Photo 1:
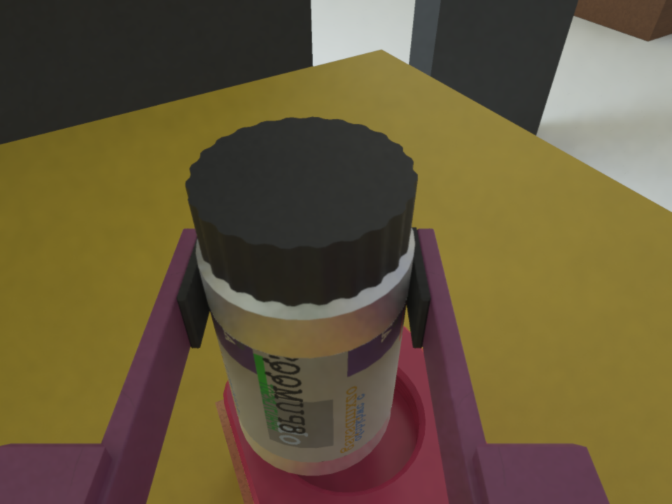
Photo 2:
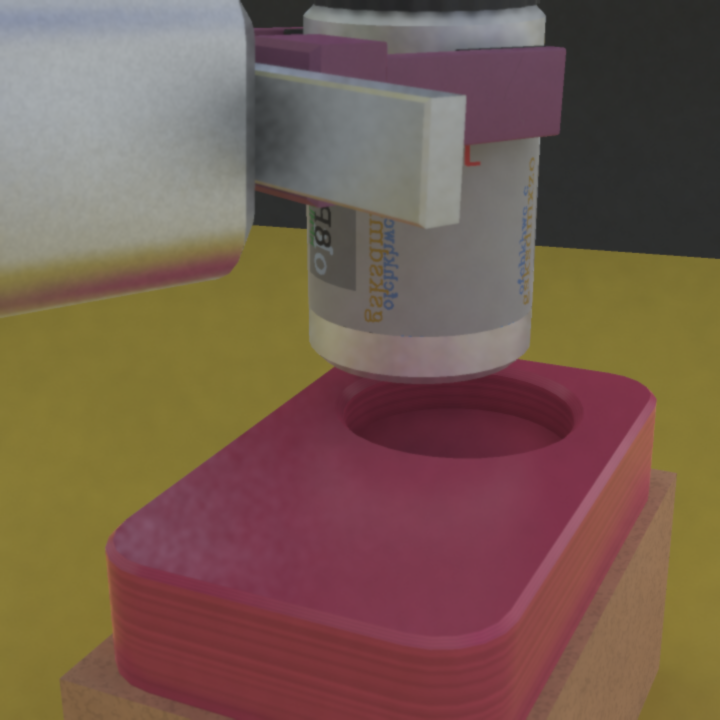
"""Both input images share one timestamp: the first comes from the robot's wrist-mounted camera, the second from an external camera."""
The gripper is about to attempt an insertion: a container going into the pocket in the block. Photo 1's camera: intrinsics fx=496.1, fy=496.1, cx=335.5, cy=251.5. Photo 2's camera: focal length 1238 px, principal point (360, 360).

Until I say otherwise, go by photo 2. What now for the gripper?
Move the container 7 mm to the right and 4 mm toward the viewer. Then guide it straight in.
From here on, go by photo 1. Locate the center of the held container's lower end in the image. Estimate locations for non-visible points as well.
(315, 403)
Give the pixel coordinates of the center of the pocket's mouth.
(345, 413)
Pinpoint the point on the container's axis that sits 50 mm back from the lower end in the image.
(307, 268)
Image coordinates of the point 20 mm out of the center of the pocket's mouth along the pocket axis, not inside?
(346, 373)
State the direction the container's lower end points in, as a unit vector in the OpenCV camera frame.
[0.00, 0.73, 0.68]
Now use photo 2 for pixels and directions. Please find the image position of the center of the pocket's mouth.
(458, 405)
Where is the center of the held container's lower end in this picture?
(419, 347)
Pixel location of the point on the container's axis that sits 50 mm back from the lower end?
(423, 66)
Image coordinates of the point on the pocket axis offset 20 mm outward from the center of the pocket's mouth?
(460, 300)
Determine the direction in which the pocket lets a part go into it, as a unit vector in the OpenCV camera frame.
[0.01, 0.94, 0.35]
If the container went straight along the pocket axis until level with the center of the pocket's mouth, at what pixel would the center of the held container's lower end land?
(418, 396)
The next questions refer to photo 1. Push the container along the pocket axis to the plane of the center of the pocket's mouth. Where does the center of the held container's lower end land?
(316, 420)
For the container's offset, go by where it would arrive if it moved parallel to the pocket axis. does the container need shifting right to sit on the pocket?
yes
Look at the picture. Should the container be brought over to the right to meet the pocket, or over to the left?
right
